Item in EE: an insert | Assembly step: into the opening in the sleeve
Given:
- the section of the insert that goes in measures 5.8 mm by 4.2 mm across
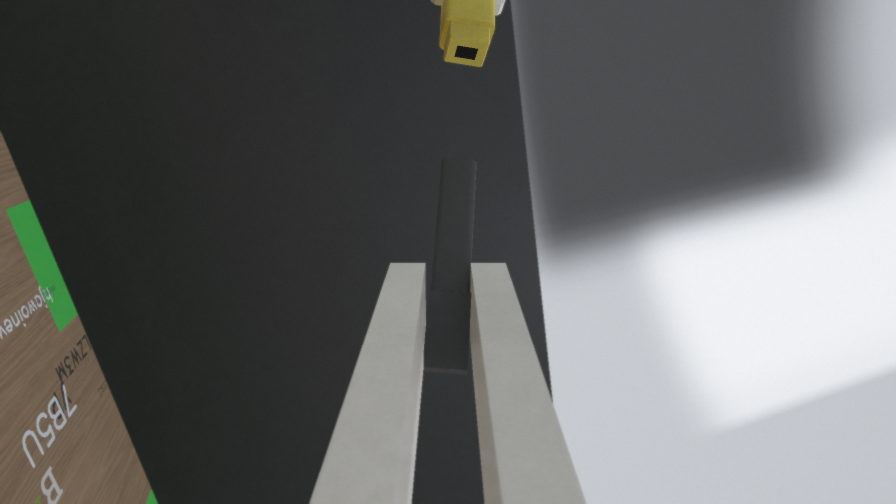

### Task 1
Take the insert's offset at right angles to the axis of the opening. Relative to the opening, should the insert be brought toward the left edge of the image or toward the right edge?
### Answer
It should be brought toward the right edge.
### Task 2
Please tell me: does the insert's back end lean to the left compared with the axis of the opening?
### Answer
Yes
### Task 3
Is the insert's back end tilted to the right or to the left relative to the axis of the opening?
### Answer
Left
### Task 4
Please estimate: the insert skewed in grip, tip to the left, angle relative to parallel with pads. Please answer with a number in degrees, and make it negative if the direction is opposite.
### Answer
-4
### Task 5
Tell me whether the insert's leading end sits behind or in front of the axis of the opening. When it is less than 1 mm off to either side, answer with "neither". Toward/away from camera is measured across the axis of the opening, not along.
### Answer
Behind
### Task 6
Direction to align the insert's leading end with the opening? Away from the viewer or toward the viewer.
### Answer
Toward
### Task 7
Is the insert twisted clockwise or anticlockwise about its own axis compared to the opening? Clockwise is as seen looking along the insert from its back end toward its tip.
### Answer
Anticlockwise
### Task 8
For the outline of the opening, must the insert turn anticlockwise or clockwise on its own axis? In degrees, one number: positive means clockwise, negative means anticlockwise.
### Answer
11
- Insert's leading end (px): (459, 148)
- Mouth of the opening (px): (466, 52)
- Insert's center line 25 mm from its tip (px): (454, 227)
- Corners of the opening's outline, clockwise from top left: (457, 45), (478, 48), (474, 60), (454, 56)
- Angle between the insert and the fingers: 50°
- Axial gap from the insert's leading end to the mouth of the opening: 30 mm
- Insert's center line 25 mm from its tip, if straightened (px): (457, 228)
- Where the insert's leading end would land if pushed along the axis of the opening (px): (462, 65)
